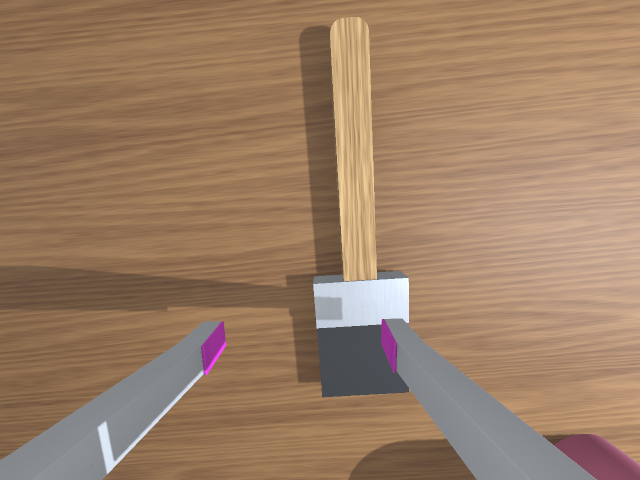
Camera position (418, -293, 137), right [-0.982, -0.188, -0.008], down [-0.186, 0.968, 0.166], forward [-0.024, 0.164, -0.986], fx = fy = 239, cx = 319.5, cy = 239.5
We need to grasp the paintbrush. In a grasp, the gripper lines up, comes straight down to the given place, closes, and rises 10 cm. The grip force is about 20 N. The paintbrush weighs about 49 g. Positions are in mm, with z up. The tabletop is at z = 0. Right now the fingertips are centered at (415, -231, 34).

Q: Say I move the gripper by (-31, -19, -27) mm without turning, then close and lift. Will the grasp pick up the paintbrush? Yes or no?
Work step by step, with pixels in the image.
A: Open fingertips: (302, 286) and (431, 284)
Their height above the table: 7 mm
Way in: clear.
The fingers overlap it by 6 mm from their tips.
Width at the pads: 51 mm
Once gripped, the pads press on it head-on.
Weight: about 49 g
Center of mass: (358, 270), 8 mm horizontally from the middle of where it's gripped
The pads can hold that.
Answer: Yes

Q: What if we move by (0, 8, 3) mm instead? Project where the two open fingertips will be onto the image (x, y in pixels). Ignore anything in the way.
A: (219, 352) and (377, 350)
